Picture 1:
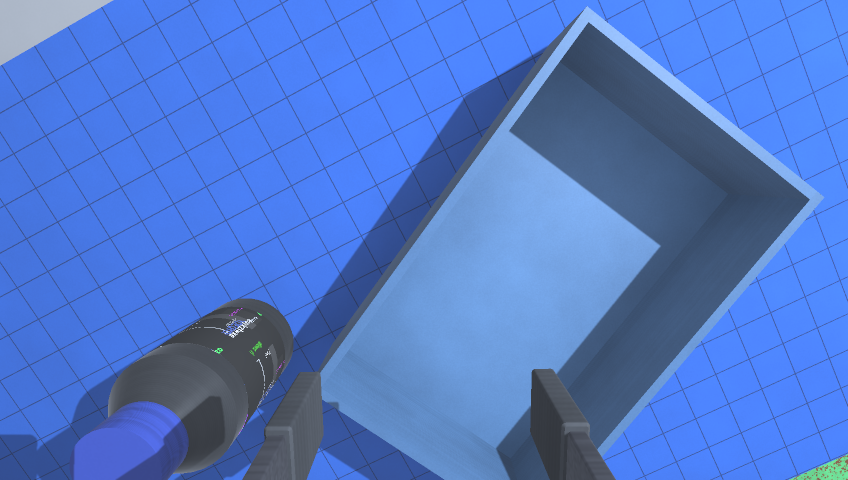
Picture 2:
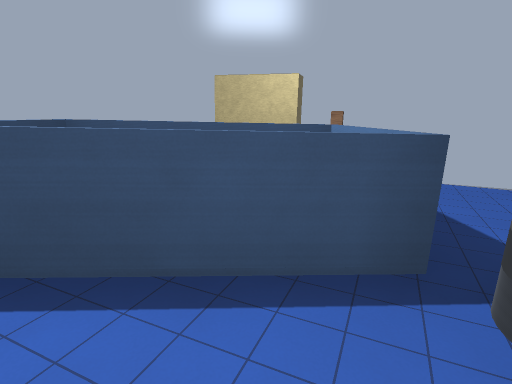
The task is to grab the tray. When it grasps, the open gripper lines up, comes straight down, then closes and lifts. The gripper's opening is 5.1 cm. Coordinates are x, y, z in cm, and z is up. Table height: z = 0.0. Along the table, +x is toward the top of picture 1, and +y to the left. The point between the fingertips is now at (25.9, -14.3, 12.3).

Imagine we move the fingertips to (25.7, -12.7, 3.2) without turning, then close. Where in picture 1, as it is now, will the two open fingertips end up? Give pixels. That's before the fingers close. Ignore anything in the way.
(332, 303) and (445, 301)

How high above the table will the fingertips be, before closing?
3.2 cm

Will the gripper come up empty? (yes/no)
no

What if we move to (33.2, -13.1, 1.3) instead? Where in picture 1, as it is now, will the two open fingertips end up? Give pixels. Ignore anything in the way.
(345, 136) and (453, 135)

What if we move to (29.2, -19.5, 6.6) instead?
(497, 236) and (637, 234)

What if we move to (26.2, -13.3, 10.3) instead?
(302, 357) and (478, 355)

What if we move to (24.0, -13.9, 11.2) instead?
(320, 446) and (504, 443)

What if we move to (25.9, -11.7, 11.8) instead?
(225, 393) and (423, 391)

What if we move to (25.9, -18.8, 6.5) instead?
(476, 322) and (611, 321)

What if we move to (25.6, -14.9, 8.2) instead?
(367, 350) and (517, 348)

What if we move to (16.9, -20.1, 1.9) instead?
(487, 460) and (586, 459)
